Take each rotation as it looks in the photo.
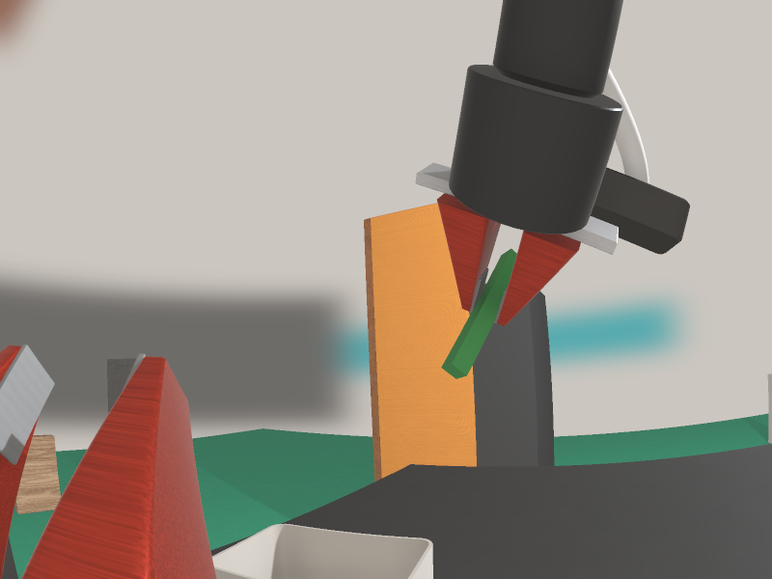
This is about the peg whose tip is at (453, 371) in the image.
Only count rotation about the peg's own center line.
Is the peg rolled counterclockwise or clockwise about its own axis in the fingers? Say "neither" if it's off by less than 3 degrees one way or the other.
clockwise
